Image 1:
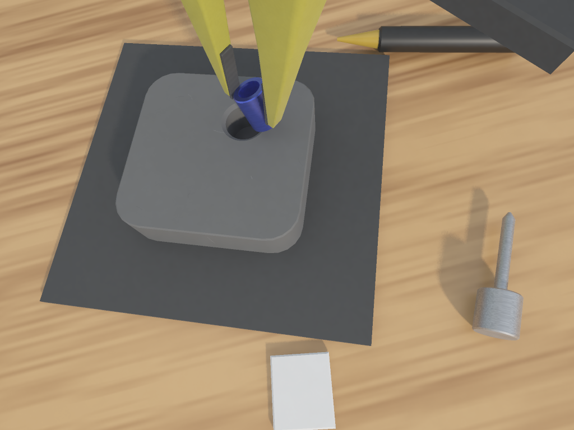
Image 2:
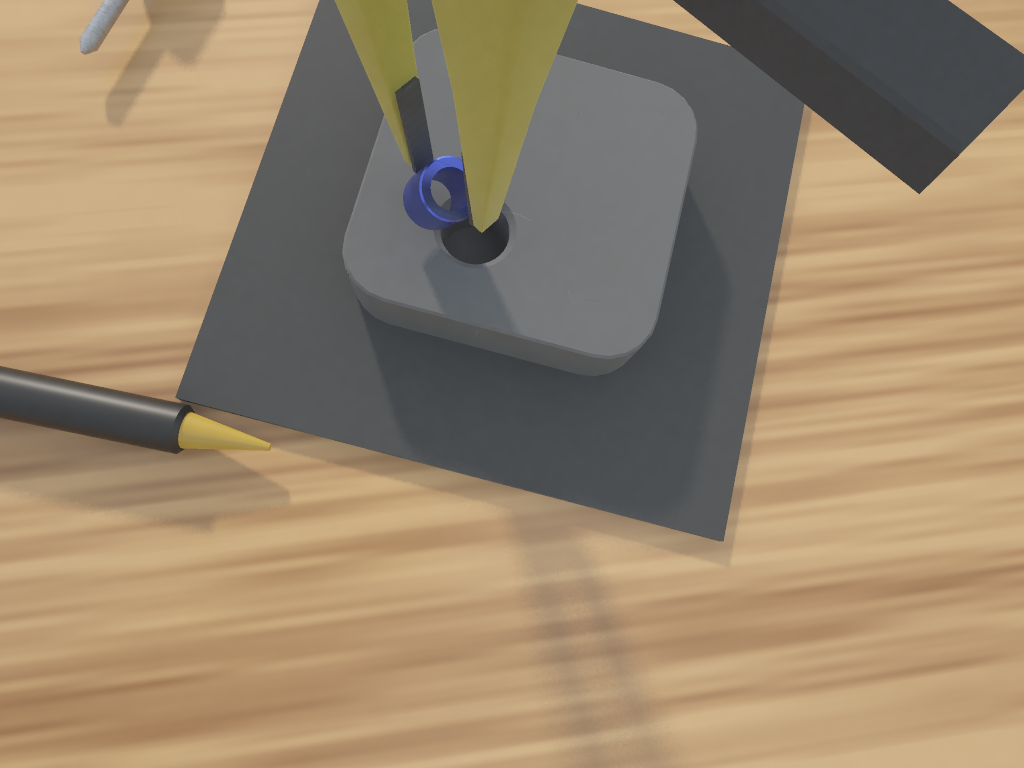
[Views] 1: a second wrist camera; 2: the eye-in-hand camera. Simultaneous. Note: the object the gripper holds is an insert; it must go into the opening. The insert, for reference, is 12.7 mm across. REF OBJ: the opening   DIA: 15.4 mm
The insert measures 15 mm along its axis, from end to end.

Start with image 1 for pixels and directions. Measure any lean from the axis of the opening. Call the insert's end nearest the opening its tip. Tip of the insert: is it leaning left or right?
Right.
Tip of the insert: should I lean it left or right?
Left.
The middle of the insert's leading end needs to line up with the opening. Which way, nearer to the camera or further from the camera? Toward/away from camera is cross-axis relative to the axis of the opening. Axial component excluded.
further
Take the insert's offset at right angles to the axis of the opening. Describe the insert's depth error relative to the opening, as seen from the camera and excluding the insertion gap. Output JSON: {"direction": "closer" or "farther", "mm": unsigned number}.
{"direction": "closer", "mm": 5.5}
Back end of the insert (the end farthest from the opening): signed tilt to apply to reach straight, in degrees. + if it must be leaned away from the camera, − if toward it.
-18.9°
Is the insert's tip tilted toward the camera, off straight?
Yes.
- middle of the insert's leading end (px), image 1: (266, 119)
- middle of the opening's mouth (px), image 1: (244, 120)
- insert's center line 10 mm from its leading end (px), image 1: (255, 99)
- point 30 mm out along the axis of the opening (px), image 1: (227, 69)
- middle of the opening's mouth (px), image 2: (475, 228)
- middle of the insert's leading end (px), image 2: (432, 200)
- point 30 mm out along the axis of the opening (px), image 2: (480, 160)
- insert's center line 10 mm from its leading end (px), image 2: (444, 192)
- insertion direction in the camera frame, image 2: [-0.08, 0.20, 0.98]
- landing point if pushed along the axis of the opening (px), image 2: (432, 209)
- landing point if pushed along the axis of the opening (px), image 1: (268, 126)
